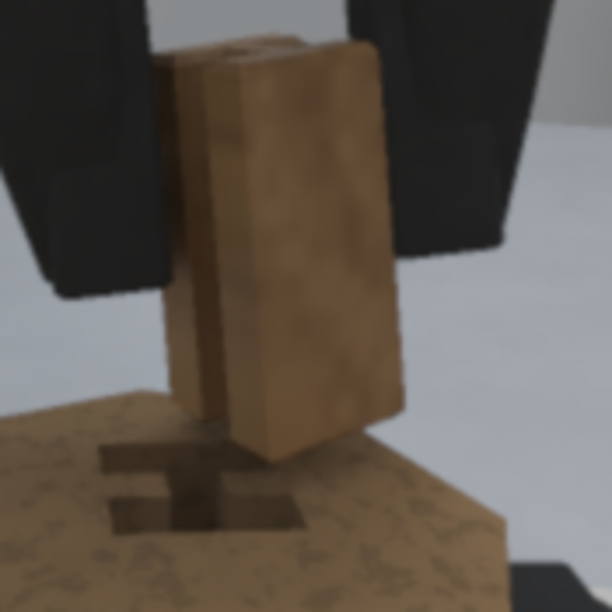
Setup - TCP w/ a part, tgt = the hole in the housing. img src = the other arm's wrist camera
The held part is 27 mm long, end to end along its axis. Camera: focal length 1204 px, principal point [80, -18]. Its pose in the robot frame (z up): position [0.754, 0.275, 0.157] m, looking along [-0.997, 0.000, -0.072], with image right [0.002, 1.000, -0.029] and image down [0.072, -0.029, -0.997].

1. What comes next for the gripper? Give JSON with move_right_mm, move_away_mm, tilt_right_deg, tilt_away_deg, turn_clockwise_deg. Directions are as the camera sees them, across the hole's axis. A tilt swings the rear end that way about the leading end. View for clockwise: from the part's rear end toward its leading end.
{"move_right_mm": -6.1, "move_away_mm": -7.0, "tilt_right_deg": 6, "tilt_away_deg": 1, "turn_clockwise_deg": 25}
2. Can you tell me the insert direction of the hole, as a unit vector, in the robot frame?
[0.00, -0.04, -1.00]
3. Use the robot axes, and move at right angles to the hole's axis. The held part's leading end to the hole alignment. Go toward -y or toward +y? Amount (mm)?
7.1 mm -y
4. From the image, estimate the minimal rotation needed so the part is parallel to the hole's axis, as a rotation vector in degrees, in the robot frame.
[-6, 0, 0]
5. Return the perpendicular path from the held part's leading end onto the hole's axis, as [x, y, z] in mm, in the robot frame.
[6.1, -7.1, 0.3]
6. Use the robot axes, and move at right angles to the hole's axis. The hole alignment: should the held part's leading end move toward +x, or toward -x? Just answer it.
+x
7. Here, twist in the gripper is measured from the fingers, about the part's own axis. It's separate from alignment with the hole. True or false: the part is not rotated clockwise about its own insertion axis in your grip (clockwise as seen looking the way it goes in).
True
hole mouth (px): [195, 483]
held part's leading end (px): [285, 414]
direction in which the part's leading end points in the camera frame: [0.09, 0.99, 0.07]
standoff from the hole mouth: 2.2 mm
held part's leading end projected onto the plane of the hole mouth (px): [284, 444]
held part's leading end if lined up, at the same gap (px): [196, 452]
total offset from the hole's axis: 9.3 mm
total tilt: 6 degrees
